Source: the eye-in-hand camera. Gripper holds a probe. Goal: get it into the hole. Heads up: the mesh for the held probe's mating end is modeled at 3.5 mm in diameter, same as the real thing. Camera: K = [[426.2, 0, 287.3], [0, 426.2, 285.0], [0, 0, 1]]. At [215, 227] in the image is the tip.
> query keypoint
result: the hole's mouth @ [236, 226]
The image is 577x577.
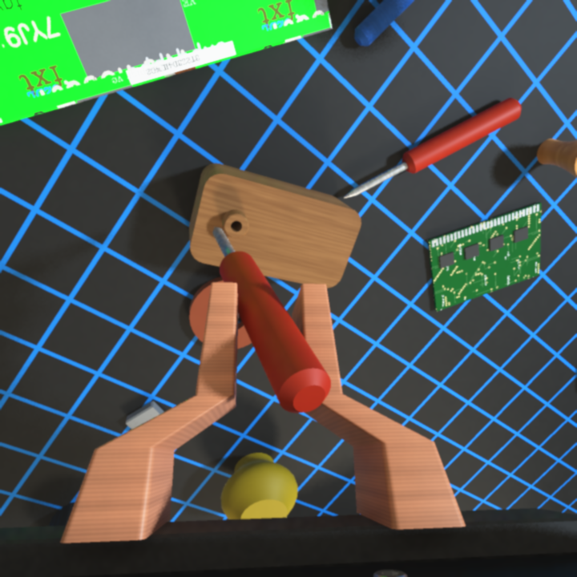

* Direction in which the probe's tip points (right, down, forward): [-0.33, -0.46, 0.83]
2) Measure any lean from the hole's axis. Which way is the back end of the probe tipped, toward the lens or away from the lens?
Away from the lens
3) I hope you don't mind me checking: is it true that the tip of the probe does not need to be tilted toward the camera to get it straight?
Yes
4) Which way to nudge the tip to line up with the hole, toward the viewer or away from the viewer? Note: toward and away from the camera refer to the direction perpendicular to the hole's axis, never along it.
Away
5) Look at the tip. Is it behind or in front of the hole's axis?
In front
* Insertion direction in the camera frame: [-0.22, -0.40, 0.89]
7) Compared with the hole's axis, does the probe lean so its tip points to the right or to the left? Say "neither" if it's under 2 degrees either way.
Left
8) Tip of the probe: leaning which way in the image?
Left
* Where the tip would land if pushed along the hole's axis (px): [213, 221]
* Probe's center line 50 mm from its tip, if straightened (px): [230, 287]
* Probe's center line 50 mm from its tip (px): [253, 297]
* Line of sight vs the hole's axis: 17 degrees
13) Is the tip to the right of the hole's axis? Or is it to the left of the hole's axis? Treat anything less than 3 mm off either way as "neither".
Left
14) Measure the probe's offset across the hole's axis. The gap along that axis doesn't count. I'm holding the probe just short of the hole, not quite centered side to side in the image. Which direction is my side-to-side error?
Leftward.
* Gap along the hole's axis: 7.7 mm
